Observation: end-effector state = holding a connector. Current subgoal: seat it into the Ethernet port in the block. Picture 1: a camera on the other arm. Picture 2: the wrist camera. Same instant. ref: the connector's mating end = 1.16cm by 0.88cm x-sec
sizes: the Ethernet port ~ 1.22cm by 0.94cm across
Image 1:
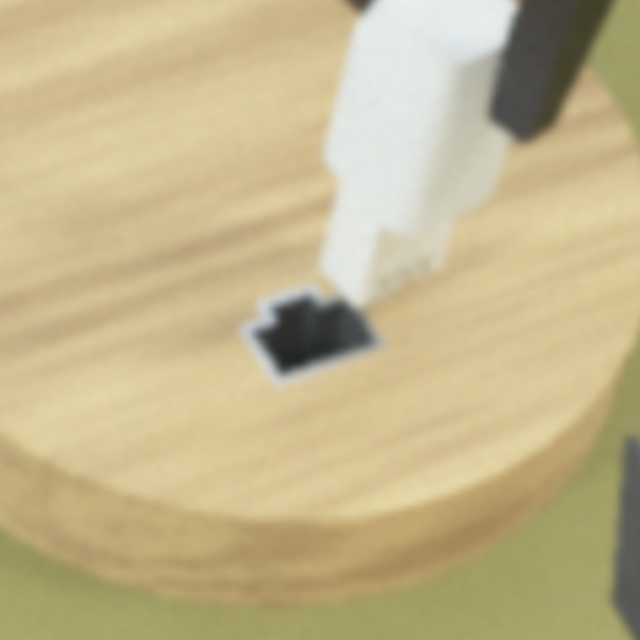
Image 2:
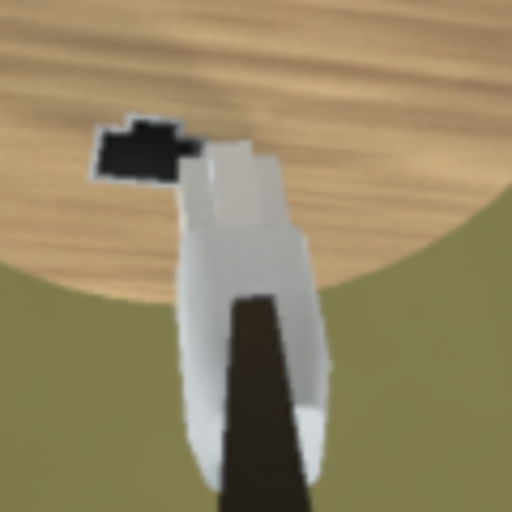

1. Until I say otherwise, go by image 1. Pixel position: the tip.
[380, 268]
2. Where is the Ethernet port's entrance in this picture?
[313, 337]
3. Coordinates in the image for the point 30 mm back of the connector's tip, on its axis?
[437, 71]
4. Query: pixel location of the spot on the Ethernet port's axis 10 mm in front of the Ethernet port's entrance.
[325, 278]
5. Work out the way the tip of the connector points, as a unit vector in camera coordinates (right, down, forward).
[-0.08, 0.57, 0.82]
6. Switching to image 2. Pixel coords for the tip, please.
[227, 176]
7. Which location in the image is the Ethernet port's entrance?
[148, 158]
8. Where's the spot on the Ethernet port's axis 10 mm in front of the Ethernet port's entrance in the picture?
[149, 216]
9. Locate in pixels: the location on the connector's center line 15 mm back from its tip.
[240, 270]
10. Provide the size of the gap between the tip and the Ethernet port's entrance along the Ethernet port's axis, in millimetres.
4.8 mm
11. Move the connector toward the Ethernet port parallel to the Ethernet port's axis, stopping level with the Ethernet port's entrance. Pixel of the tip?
[224, 149]
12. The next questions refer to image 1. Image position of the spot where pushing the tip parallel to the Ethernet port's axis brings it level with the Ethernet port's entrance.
[373, 296]
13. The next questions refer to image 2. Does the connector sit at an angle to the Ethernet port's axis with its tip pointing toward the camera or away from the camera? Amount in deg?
0°
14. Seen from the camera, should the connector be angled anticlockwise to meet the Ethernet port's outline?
No
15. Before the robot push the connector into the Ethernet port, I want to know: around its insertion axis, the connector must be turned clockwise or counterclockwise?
Clockwise
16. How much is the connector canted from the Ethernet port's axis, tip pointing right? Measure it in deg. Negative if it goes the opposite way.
-2
